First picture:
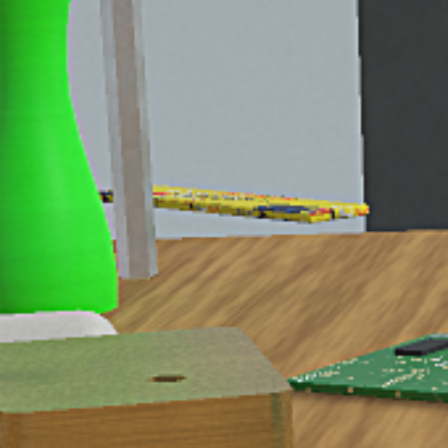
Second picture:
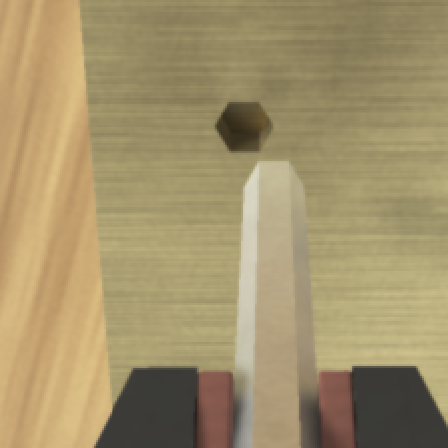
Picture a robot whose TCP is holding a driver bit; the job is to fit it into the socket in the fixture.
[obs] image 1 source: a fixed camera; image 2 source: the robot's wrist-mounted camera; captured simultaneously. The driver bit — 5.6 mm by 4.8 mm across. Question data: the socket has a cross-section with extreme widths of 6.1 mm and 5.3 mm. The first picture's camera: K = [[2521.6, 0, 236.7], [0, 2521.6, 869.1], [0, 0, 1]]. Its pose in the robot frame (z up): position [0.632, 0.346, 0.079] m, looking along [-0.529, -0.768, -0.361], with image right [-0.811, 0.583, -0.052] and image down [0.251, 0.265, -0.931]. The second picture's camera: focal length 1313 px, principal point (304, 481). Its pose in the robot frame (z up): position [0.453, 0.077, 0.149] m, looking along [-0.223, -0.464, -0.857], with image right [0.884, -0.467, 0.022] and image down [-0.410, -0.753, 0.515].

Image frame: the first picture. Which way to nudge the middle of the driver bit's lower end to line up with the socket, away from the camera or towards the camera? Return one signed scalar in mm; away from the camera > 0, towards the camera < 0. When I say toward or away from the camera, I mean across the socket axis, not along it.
-1.2
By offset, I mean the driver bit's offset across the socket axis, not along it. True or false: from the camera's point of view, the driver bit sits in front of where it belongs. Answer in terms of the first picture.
False
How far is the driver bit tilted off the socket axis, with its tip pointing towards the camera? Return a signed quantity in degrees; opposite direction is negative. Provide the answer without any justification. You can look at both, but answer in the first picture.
0
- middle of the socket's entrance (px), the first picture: (167, 378)
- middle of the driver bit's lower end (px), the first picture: (138, 277)
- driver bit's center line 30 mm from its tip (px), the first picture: (123, 55)
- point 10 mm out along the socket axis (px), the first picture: (162, 307)
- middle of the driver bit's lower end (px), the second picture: (273, 185)
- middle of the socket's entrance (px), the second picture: (244, 127)
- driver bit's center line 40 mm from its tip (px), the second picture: (275, 374)
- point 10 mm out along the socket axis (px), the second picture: (242, 156)
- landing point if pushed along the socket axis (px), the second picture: (273, 141)
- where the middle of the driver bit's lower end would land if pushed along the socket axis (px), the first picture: (144, 378)
